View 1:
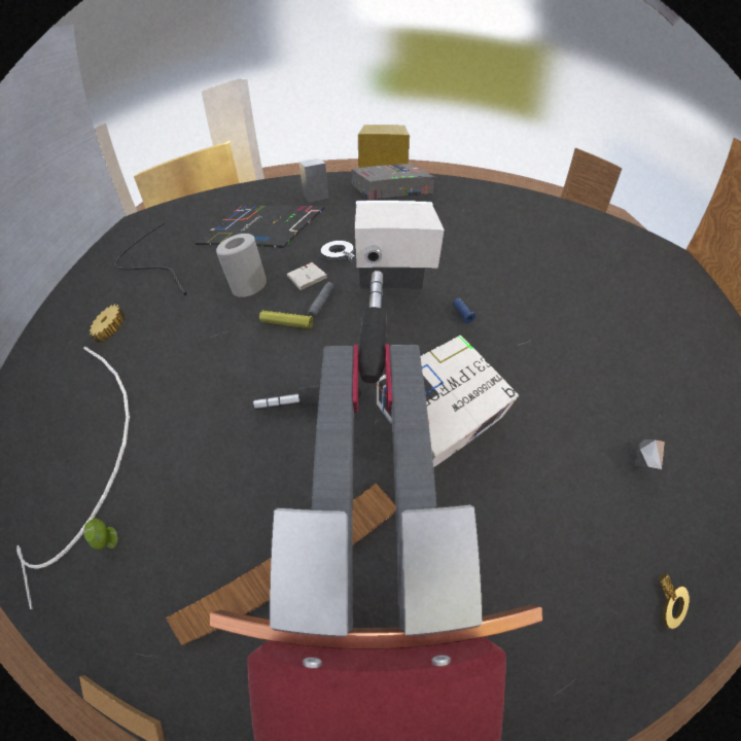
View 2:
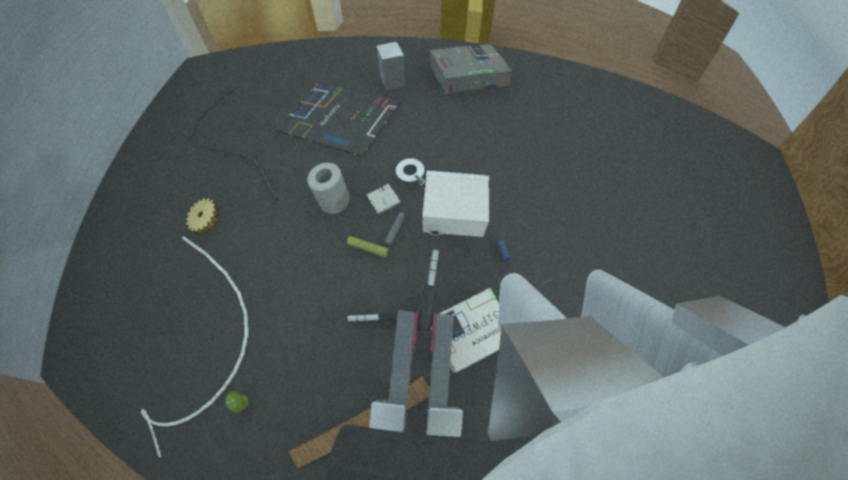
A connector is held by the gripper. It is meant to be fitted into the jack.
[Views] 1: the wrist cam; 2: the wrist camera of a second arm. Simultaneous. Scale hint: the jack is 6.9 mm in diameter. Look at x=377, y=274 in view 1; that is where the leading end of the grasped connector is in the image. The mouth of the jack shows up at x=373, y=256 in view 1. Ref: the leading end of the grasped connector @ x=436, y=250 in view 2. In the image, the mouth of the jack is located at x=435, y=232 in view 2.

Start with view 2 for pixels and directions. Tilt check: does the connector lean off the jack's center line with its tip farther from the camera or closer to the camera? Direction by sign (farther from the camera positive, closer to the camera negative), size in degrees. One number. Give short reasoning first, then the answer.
If it were straight, the connector would be seen about 67° from end-on
It's seen about 74° from end-on
Its tail end leans 74 - 67 = 7° farther from the camera, so its tip points closer to the camera
Answer: -7

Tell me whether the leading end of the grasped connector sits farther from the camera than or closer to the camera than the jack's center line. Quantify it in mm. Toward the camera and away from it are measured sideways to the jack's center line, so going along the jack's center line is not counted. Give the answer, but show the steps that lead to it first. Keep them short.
View 2: tip at x=436, y=250, jack at x=435, y=232
View 1: tip at x=377, y=274, jack at x=373, y=256
Let g be the gap along the axis, d the offset away from view 2's camera, and s the offset to the right in view 2
s ≈ 2.0 mm
In view 2 it looks 14.0 mm out along the axis: 0.9 g + 0.44 d = 14.0
In view 1 it looks 9.9 mm out along the axis: 0.53 g + 0.85 d + 0.02 s = 9.9
Solving: g = 14.2 mm, d = 2.7 mm
Answer: 2.7 mm farther

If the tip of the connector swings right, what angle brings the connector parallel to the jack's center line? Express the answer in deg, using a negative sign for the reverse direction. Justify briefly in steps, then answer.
Tip at x=436, y=250
50 mm back along its center line: x=426, y=311
If it were straight, that would be at x=431, y=311
The difference has a component of 4.7 px left
At about 1.32 px/mm, that's 4.7 / 1.32 = 3.6 mm
Its tail end leans asin(3.6 / 50) = 4° that way, so its tip points right
Answer: -4

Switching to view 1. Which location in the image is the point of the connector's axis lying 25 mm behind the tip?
x=375, y=307

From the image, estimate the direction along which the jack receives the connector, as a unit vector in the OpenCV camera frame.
[-0.01, -0.82, 0.57]

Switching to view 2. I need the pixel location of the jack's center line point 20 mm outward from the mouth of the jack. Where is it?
x=433, y=255

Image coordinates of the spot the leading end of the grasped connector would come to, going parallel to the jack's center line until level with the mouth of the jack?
x=437, y=234

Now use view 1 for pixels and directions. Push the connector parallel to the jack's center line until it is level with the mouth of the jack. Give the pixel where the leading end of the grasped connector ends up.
x=376, y=260

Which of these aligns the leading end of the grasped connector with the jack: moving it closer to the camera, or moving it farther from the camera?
Closer

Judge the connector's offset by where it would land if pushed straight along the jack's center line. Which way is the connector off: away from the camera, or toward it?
away
